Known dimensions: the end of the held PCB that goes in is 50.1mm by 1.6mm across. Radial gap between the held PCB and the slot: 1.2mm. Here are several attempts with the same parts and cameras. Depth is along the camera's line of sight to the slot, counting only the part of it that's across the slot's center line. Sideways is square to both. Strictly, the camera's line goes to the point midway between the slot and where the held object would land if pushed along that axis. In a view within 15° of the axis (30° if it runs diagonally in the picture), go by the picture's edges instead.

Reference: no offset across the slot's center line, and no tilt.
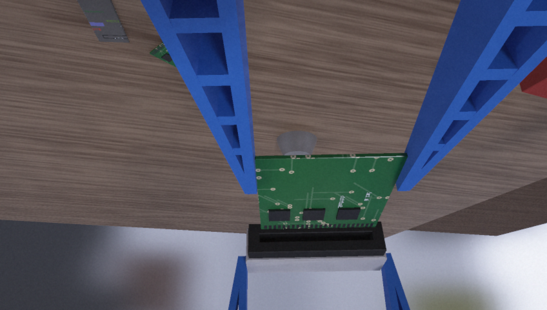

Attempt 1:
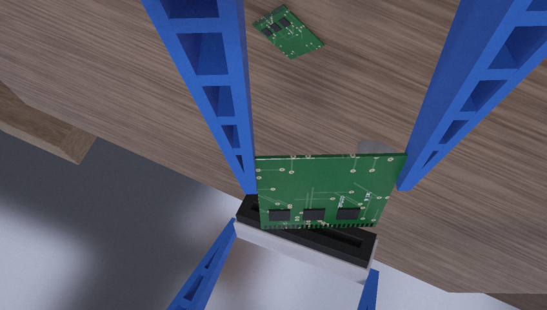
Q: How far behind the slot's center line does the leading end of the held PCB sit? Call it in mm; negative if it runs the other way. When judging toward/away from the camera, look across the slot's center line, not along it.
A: -2.4
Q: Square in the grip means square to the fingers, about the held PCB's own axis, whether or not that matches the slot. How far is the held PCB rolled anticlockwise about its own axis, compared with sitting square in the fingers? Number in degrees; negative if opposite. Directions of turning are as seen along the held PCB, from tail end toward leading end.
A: 0
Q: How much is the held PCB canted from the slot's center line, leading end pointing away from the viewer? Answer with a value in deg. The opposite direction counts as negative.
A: 1
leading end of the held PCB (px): (318, 226)
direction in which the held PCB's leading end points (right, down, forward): [0.01, 0.57, 0.82]

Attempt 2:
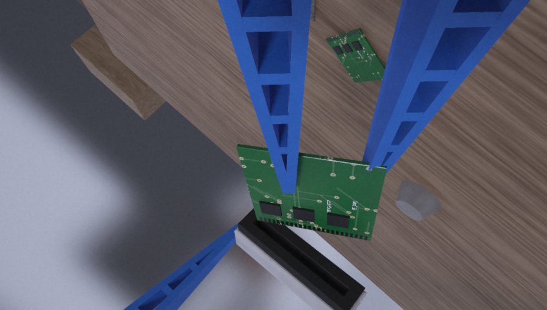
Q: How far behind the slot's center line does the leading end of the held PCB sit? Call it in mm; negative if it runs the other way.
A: 7.6
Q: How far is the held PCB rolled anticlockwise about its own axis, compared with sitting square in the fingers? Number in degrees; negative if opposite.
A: -15
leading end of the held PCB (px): (312, 228)
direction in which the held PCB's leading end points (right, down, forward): [0.10, 0.59, 0.80]

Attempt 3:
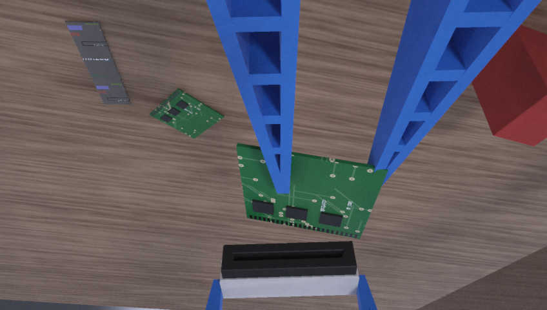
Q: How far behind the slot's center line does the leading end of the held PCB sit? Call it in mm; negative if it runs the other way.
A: 1.2
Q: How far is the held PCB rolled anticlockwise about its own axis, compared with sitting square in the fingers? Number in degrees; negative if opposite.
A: -13
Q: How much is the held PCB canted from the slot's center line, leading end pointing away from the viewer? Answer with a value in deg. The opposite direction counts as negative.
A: 12
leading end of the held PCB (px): (302, 226)
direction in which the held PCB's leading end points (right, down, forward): [0.01, 0.57, 0.82]

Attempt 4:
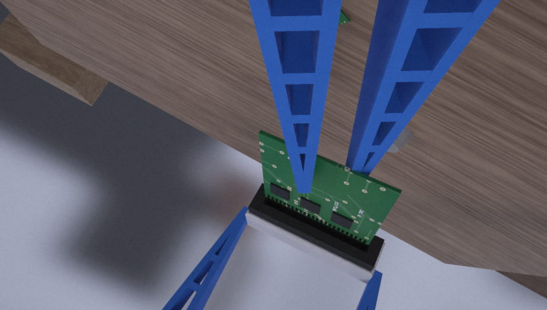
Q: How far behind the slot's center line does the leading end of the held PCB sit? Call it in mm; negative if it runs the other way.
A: -0.7
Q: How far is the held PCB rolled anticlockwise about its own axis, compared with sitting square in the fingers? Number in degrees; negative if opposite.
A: -28
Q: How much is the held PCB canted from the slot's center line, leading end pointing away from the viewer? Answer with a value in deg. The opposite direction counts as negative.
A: 0
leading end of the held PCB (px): (315, 218)
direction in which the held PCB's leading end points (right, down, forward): [0.03, 0.49, 0.87]

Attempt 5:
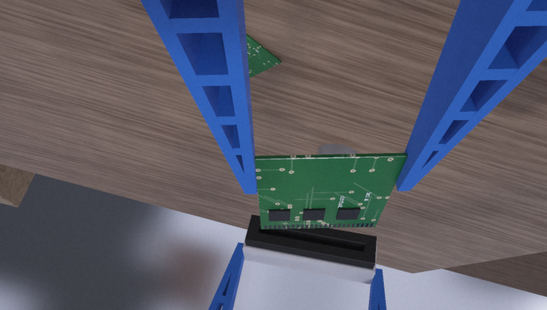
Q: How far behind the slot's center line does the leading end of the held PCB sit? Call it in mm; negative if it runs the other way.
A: -3.6
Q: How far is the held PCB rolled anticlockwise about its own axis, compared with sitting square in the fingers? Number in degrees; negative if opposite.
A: 0
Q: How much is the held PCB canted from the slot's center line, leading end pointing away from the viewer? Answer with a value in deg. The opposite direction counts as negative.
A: 1
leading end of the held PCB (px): (318, 226)
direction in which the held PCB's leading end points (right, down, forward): [0.01, 0.57, 0.82]

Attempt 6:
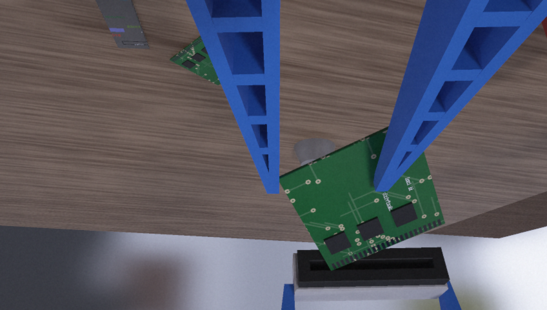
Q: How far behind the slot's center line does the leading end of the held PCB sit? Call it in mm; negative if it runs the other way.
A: 6.4
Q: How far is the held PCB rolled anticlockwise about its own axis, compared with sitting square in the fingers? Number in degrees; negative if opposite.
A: 7
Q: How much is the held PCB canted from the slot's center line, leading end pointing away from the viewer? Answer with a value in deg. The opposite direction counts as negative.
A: -1
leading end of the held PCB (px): (386, 246)
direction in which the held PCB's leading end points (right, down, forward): [0.42, 0.74, 0.52]

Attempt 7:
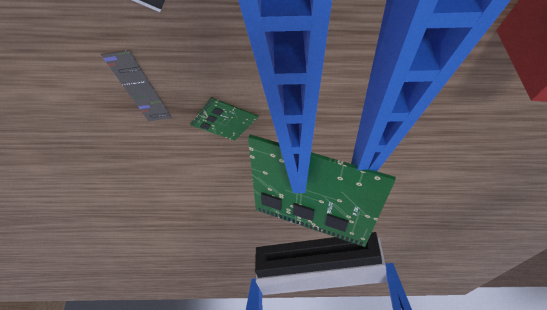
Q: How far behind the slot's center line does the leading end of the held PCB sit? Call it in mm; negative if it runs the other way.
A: -6.1
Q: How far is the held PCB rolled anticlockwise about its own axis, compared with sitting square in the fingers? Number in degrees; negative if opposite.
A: -22
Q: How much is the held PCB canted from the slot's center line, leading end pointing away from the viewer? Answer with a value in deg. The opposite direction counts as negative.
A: 12
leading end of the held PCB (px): (309, 226)
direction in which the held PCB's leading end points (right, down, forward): [0.01, 0.57, 0.82]
